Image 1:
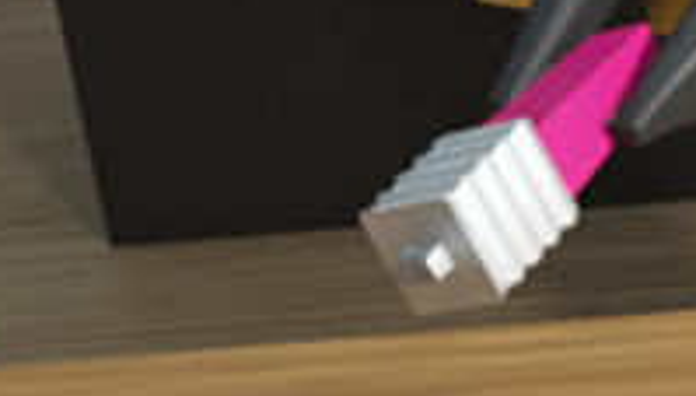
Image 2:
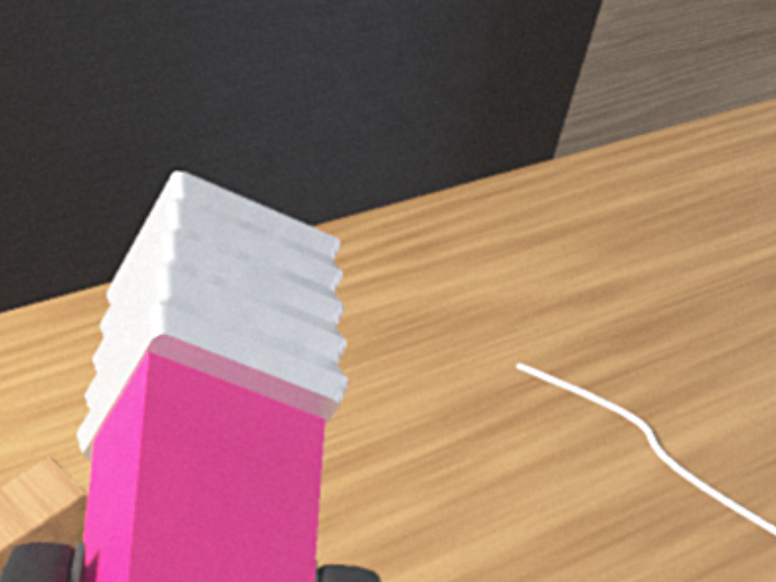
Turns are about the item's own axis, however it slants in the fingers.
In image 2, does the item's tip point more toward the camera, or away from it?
away

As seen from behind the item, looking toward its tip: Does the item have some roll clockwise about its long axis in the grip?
yes

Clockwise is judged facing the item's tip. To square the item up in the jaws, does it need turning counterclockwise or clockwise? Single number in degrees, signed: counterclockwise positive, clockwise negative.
-22

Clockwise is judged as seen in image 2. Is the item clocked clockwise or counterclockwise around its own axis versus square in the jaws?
clockwise
